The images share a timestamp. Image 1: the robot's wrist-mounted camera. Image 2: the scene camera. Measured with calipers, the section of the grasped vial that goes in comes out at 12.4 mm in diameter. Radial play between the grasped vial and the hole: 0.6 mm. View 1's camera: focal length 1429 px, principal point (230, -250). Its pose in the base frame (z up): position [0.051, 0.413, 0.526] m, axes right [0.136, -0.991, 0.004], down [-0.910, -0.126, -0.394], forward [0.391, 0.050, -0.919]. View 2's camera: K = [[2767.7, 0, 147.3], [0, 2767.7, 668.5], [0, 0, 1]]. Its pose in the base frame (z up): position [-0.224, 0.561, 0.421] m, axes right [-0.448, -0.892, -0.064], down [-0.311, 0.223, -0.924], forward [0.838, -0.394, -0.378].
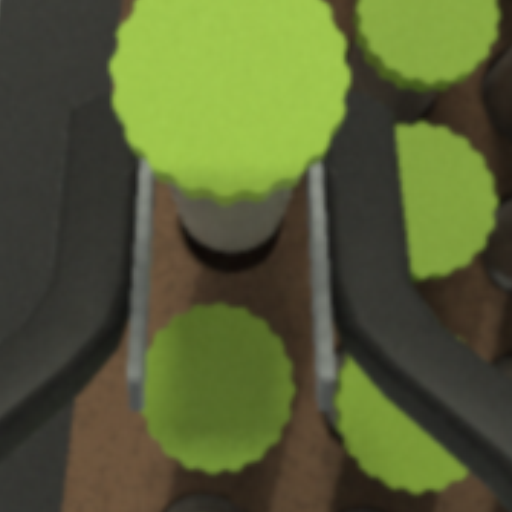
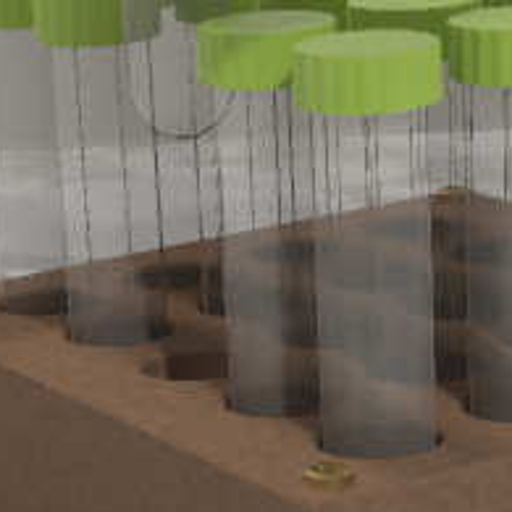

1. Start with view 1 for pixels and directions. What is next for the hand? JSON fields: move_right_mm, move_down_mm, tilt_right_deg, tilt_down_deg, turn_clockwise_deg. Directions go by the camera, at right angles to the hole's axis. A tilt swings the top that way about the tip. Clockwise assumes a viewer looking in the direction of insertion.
{"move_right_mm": 0.1, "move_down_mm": -0.2, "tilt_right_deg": 0, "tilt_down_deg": 0, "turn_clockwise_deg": 0}
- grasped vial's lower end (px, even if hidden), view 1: (231, 198)
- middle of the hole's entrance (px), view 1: (231, 218)
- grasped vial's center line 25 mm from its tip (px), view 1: (231, 171)
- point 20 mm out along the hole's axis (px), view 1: (232, 203)
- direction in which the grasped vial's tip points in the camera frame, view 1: [0.00, 0.40, 0.92]
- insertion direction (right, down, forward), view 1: [0.00, 0.39, 0.92]
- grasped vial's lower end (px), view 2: (184, 137)
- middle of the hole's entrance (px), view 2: (197, 363)
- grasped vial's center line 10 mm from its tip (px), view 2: (178, 51)
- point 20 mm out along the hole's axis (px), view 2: (188, 201)
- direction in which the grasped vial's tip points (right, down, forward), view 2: [0.07, 0.92, 0.38]
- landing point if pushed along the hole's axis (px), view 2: (198, 363)
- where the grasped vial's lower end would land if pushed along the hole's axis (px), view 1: (230, 220)
